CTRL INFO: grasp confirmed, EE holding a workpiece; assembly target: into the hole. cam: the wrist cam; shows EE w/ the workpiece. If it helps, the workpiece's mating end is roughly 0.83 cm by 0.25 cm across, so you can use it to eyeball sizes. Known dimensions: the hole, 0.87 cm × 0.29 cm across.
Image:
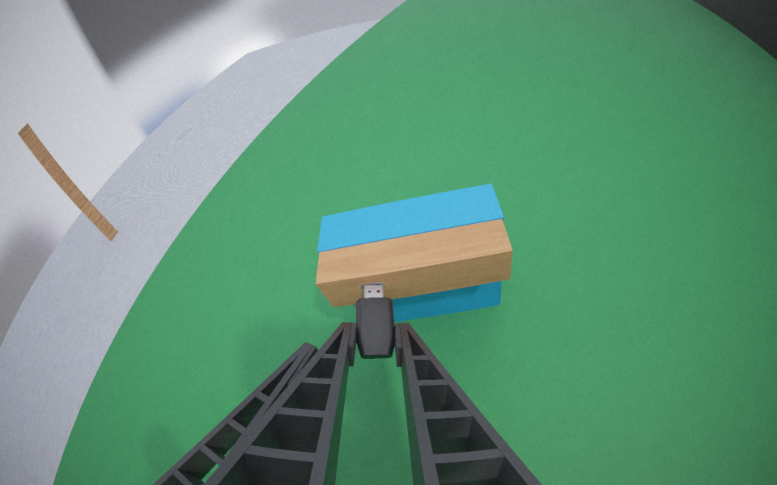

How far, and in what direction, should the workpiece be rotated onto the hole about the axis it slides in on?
16.3 degrees counterclockwise

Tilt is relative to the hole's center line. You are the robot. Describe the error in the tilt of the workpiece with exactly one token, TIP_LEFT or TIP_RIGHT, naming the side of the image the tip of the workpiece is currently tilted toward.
TIP_LEFT
